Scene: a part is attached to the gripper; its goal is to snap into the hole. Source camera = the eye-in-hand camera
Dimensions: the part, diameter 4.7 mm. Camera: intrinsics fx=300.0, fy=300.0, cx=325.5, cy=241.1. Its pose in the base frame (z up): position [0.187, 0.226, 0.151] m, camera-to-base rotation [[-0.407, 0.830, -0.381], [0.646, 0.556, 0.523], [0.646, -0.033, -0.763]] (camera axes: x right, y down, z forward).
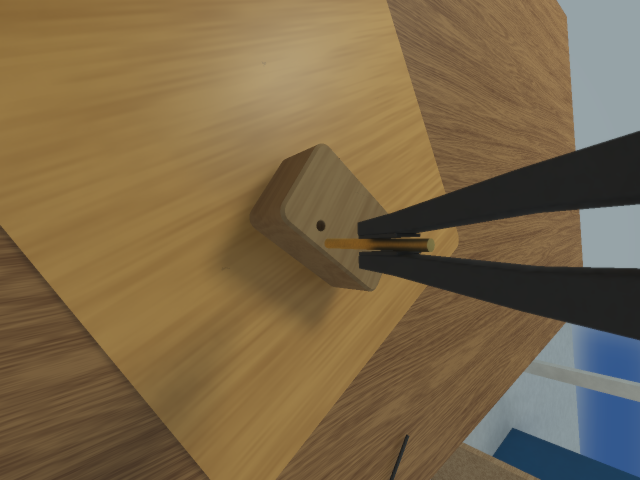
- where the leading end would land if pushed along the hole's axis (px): (315, 243)

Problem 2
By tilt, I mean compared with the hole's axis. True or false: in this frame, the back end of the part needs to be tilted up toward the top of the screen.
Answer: True

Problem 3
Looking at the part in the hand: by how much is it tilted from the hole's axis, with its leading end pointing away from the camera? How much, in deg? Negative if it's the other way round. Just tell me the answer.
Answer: 1

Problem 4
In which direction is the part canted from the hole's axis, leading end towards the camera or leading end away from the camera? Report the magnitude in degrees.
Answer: 1° away

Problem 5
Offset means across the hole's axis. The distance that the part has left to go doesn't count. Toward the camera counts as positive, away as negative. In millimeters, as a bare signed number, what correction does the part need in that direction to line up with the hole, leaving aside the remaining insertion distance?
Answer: -4.5

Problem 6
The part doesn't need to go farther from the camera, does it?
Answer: Yes, it does.
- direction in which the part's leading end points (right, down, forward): [-0.63, -0.01, 0.77]

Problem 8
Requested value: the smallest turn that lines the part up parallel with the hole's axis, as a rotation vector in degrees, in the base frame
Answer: [0, -3, 0]

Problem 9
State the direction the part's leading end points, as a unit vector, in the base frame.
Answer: [-0.04, -0.01, -1.00]
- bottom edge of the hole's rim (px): (321, 231)
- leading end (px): (328, 243)
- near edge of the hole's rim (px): (316, 226)
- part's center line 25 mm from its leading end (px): (366, 244)

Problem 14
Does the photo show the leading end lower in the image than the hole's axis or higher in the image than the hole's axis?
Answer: lower

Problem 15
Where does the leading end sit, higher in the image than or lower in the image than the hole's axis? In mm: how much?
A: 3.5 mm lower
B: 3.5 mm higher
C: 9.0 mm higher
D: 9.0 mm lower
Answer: D

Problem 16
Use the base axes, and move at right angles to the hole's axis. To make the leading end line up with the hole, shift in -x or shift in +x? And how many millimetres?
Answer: 9.8 mm -x
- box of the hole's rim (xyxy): [316, 220, 325, 231]
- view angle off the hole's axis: 40°
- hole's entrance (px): (321, 225)
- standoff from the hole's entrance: 9.8 mm

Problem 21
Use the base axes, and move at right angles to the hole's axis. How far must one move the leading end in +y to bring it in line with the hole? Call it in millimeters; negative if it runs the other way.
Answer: -2.0
